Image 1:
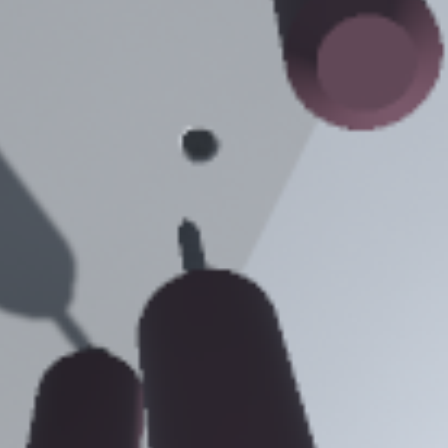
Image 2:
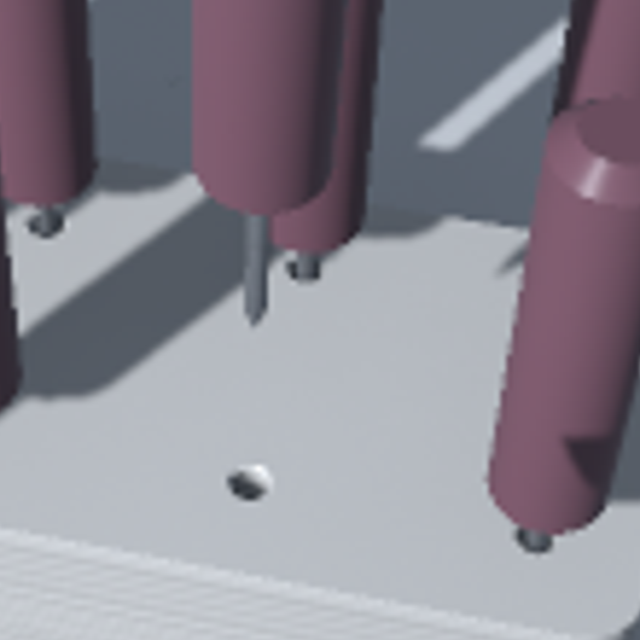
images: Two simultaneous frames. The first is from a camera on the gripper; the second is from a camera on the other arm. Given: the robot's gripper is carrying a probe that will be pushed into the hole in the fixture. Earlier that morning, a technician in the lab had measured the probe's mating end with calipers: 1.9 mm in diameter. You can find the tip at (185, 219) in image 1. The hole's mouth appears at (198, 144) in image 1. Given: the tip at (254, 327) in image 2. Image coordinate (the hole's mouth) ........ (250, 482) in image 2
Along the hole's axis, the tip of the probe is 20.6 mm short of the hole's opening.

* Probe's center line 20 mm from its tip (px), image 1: (205, 319)
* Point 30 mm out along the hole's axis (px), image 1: (200, 266)
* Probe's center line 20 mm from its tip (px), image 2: (261, 177)
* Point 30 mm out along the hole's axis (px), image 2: (255, 265)
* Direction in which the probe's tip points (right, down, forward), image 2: [-0.04, 0.56, 0.83]
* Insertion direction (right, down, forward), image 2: [-0.03, 0.62, 0.78]
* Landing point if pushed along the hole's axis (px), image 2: (250, 470)
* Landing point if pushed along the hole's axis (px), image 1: (186, 141)
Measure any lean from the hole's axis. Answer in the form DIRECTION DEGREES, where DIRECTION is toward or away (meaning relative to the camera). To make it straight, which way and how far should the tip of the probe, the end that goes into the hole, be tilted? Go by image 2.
toward 4
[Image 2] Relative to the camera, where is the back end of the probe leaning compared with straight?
Toward the camera
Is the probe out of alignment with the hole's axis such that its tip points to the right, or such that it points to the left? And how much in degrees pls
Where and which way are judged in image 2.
Left, 1 deg
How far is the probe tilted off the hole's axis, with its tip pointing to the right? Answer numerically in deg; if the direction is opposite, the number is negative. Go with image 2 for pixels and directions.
-1
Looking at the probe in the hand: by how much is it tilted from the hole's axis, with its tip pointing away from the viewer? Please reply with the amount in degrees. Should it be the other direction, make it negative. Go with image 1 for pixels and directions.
0
